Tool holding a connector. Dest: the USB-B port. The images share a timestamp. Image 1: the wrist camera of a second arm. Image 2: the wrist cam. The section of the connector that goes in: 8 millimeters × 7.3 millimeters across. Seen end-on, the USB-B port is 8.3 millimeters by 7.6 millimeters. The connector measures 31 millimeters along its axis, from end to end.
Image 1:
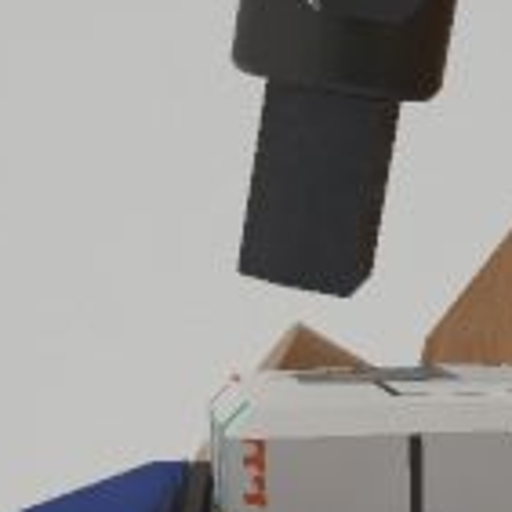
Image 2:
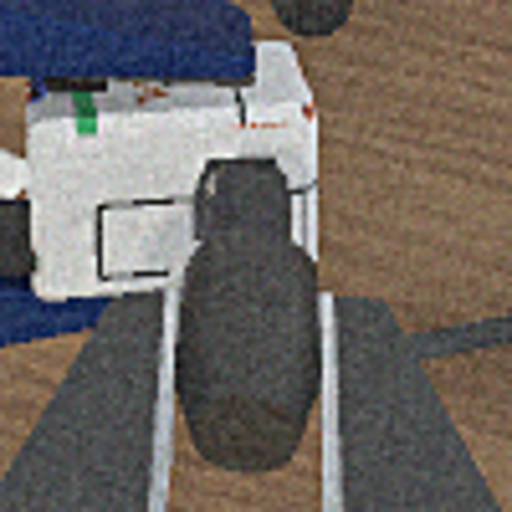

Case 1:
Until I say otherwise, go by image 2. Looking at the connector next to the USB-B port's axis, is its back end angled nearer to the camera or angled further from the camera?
further

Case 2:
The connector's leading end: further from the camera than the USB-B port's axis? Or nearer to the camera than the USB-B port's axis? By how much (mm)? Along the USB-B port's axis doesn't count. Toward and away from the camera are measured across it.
3.9 mm nearer

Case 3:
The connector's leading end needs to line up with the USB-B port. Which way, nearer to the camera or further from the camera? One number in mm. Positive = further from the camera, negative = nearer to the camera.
3.9

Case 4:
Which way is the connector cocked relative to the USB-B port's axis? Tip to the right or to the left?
right

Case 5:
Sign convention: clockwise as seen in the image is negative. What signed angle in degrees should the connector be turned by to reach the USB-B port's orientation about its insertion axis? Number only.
14

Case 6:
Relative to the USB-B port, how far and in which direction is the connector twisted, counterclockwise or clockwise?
It's twisted 14° clockwise.
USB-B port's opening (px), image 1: (372, 375)
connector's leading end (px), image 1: (303, 278)
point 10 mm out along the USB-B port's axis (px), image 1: (368, 212)
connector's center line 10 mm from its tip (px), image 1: (329, 116)
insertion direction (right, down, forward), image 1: [0.03, 0.99, 0.13]
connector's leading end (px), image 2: (251, 193)
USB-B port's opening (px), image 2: (240, 197)
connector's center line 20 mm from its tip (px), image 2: (248, 340)
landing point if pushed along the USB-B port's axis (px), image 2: (242, 162)
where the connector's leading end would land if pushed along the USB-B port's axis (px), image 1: (305, 377)

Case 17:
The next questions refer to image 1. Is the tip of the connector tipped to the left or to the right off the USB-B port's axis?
left

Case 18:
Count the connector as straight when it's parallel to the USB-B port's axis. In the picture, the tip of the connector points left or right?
left
